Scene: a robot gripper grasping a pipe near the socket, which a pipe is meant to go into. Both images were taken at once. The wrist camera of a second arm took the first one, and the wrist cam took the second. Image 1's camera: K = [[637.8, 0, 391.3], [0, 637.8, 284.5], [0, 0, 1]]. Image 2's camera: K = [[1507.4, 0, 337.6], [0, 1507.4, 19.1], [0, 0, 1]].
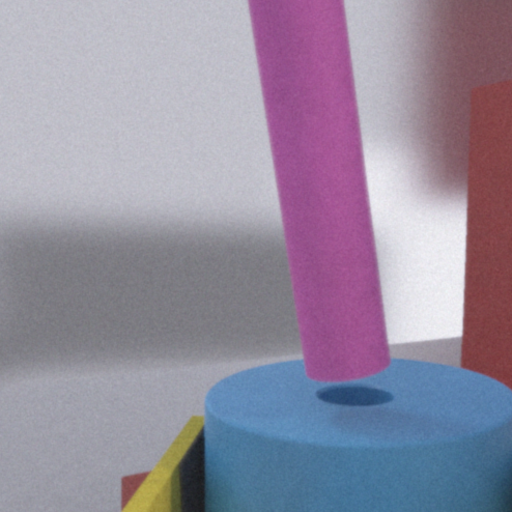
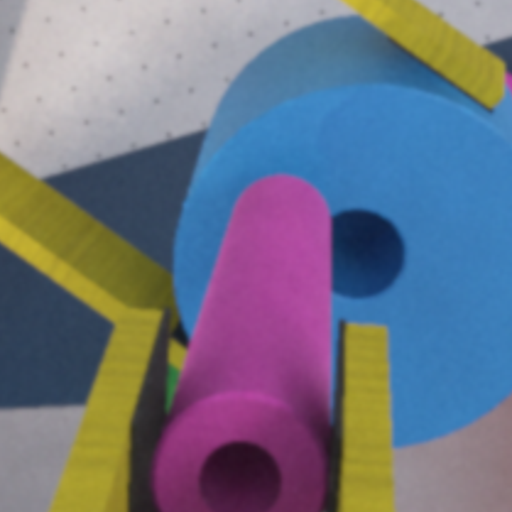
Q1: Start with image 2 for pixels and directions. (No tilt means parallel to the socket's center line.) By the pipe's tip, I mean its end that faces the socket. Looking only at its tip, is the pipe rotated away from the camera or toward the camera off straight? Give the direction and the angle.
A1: Away from the camera, 10°
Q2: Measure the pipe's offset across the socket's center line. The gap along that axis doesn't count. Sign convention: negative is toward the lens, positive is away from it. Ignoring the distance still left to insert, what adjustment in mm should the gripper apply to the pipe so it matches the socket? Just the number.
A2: 8
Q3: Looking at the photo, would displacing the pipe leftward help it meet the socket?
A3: No
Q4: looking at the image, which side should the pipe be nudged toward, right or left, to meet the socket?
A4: right
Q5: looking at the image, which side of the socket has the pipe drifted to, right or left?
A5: left
